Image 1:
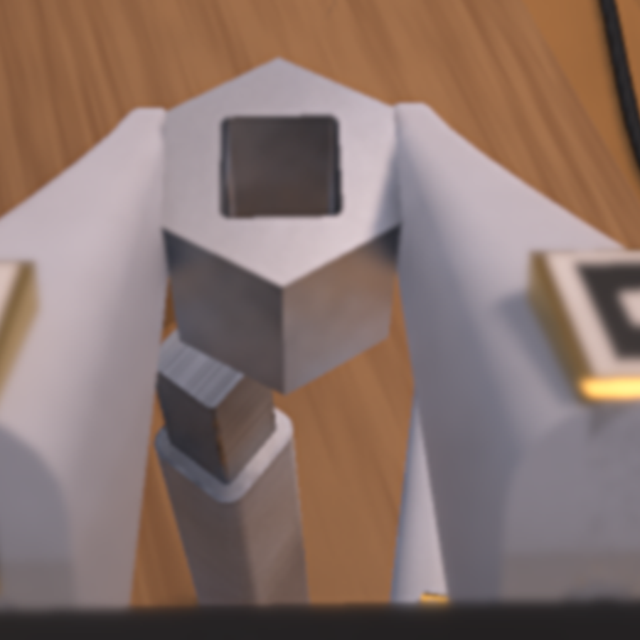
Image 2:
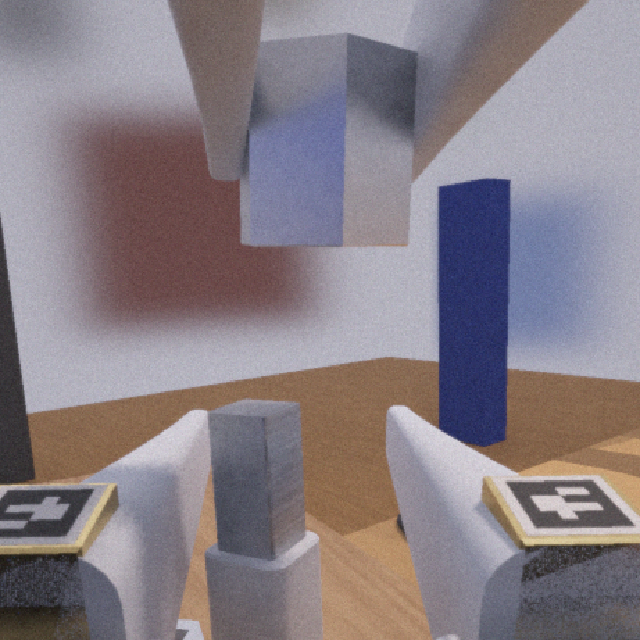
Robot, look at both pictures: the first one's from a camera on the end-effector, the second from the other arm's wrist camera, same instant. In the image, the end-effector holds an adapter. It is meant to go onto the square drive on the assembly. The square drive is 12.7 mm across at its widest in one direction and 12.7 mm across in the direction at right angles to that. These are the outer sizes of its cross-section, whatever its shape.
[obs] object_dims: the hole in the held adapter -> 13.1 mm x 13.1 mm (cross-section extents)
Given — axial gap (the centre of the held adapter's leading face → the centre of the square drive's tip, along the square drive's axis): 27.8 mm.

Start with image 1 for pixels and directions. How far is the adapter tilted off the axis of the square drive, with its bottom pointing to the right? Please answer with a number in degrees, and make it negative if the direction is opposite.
-2
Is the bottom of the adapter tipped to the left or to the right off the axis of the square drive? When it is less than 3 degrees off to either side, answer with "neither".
neither
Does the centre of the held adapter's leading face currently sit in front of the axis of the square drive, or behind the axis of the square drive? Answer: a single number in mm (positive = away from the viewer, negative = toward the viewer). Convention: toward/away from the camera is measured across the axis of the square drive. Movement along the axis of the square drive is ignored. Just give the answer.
-8.0
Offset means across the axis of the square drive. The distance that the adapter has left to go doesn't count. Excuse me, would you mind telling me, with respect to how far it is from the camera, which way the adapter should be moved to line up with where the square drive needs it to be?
Farther from the camera
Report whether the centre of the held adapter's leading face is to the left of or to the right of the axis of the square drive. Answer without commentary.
right
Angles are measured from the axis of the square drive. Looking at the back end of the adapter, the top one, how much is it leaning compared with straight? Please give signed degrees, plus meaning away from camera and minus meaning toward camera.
-4°
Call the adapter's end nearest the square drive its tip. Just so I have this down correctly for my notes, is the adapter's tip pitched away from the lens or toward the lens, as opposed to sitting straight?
Away
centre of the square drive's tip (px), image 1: (207, 353)
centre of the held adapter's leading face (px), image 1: (282, 286)
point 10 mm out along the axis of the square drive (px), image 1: (201, 318)
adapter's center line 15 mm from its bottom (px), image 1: (281, 225)
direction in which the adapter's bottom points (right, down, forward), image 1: [0.01, 0.58, 0.81]
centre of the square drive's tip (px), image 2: (254, 407)
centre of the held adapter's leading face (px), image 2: (321, 245)
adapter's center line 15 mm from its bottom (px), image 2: (322, 149)
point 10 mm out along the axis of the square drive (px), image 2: (251, 352)
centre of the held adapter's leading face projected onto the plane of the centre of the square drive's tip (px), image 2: (327, 408)
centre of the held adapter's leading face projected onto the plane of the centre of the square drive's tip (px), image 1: (292, 391)
